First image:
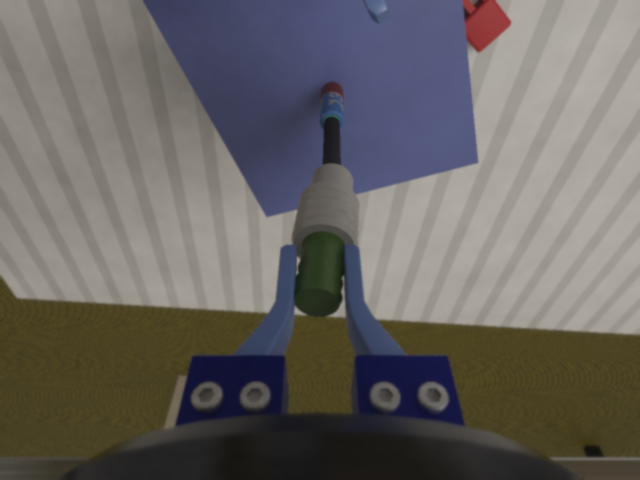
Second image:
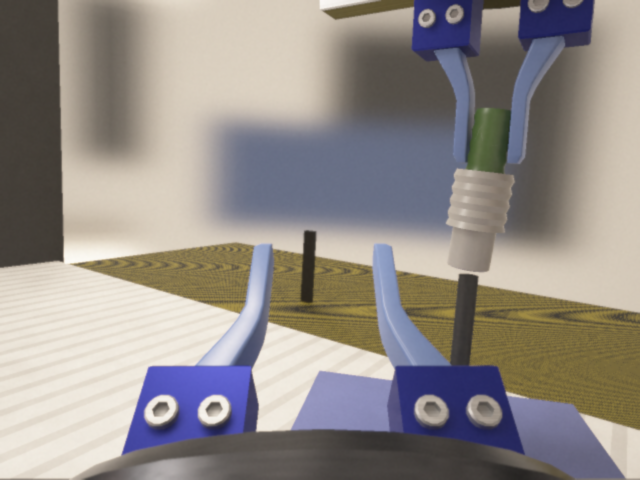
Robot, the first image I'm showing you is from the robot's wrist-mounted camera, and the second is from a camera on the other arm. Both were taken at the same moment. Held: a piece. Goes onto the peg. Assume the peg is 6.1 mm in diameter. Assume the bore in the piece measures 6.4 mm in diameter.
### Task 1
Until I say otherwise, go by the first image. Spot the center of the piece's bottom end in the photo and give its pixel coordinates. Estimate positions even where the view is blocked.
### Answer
(332,180)

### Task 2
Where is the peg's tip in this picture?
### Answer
(331,179)

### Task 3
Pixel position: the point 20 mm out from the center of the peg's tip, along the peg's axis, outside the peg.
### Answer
(331,221)

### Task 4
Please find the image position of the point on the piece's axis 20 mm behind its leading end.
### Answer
(326,223)

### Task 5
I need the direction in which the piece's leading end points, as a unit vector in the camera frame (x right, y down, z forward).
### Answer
[0.10, -0.69, 0.72]

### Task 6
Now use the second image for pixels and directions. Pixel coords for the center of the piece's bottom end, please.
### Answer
(467,267)

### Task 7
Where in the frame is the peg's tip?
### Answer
(468,275)

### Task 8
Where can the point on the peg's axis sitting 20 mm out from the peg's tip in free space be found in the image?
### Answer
(475,212)

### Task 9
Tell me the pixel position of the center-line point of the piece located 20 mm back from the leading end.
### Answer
(479,203)

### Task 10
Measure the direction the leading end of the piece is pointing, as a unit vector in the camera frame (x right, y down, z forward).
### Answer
[-0.12, 0.98, 0.18]

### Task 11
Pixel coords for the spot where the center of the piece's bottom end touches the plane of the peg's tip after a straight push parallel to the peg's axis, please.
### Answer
(466,276)

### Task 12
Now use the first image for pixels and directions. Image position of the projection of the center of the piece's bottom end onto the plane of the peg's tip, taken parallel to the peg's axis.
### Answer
(332,174)

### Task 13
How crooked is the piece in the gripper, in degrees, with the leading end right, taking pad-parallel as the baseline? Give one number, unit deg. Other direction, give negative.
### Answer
+6

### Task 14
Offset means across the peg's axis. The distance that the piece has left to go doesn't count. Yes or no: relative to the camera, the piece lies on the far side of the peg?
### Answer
No

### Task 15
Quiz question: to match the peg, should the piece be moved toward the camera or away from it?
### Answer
Away from it

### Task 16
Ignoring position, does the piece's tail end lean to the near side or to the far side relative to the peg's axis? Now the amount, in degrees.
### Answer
0°

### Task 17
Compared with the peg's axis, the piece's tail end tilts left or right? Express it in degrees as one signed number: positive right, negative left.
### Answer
-4

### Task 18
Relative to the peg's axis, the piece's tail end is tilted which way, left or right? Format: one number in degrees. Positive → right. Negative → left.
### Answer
-4

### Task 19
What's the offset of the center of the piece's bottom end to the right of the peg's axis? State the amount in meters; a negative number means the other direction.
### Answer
+0.0002
